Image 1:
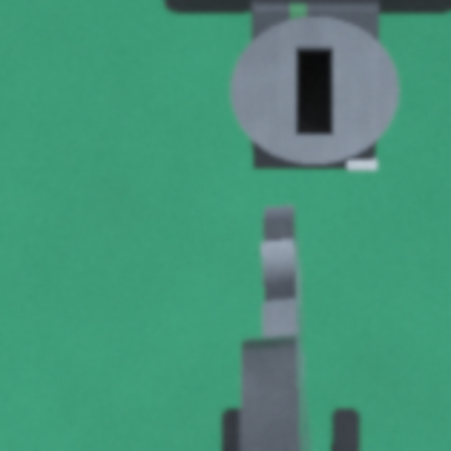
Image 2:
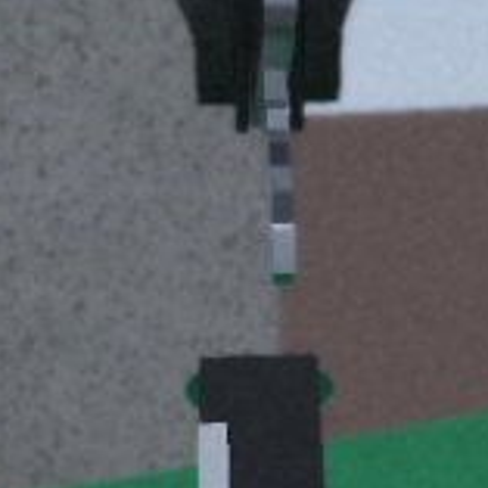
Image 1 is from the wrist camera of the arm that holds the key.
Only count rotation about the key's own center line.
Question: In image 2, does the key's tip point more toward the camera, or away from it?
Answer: toward
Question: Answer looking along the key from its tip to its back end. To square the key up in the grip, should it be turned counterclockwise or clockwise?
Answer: counterclockwise
